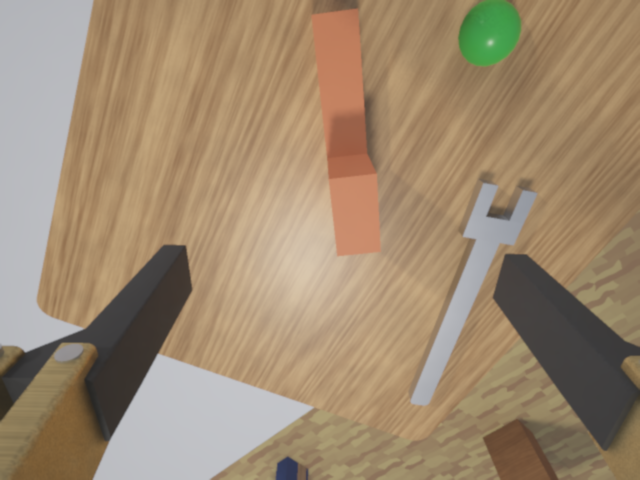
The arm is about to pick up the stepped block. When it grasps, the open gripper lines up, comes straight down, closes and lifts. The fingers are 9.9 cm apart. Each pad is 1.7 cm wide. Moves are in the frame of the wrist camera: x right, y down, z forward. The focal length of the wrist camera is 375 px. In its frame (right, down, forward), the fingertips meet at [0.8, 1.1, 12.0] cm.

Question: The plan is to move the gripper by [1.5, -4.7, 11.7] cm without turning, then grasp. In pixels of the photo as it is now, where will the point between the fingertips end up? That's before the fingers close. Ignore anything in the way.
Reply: [355, 182]

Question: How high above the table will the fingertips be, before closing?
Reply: 6.0 cm

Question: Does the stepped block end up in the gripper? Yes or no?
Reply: Yes

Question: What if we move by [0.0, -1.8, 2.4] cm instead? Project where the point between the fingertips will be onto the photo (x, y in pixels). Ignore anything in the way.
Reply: [340, 220]

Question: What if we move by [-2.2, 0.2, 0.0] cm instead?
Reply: [276, 280]
